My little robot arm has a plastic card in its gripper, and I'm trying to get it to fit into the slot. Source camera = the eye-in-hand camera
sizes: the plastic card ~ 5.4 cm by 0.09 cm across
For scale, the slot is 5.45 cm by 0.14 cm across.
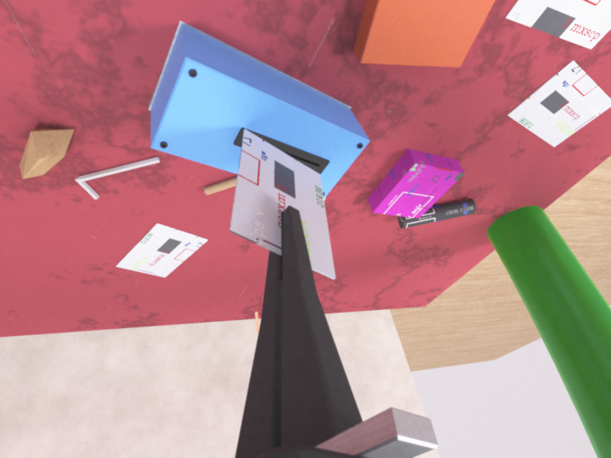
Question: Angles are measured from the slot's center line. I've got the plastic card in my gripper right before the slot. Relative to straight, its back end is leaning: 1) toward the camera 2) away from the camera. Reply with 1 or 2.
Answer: 1
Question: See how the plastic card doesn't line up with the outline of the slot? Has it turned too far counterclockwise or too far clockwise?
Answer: clockwise
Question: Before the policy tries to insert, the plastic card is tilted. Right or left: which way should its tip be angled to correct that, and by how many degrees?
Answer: Left, 10 degrees
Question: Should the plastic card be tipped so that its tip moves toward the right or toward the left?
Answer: Its tip should move toward the left.
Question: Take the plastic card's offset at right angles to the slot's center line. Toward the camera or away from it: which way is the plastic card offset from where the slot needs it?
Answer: Toward
